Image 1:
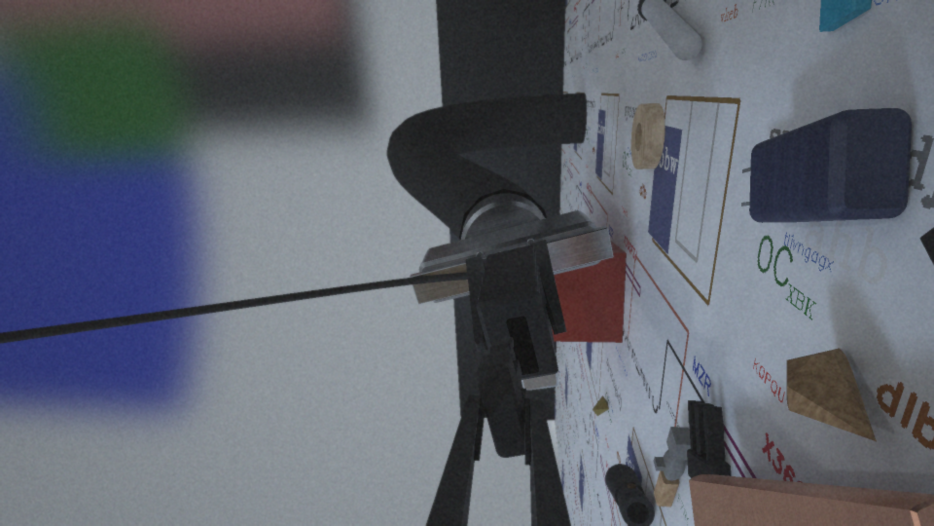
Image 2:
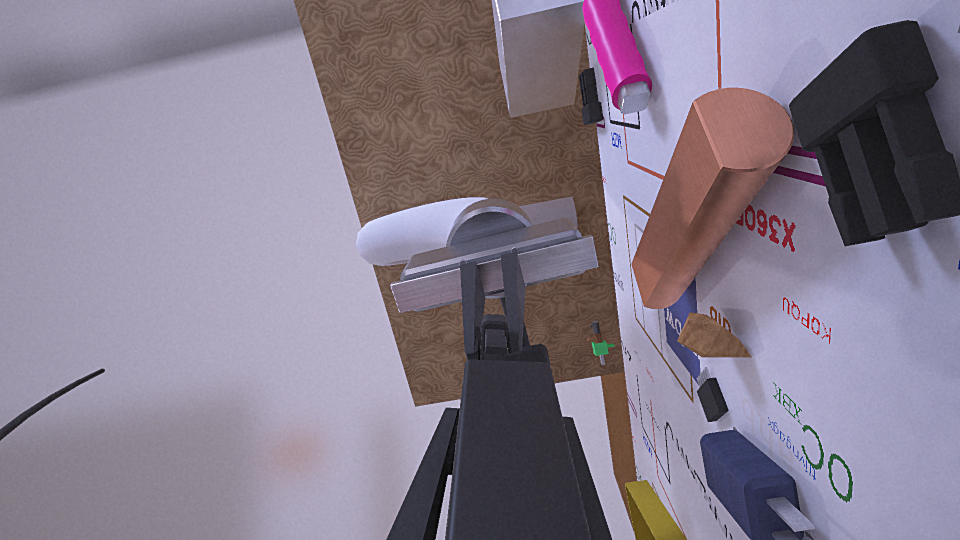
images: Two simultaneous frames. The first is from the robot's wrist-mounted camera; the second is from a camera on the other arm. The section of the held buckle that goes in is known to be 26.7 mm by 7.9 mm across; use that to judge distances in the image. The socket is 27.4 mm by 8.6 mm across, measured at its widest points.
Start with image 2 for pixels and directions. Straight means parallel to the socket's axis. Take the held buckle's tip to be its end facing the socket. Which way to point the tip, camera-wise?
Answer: Away from the camera.

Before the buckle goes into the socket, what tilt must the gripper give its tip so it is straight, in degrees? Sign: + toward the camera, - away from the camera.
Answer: -10°

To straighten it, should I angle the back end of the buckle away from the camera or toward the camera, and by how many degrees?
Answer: Toward the camera, 10 degrees

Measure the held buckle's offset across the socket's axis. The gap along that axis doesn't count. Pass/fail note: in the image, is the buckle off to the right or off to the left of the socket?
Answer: Off to the left
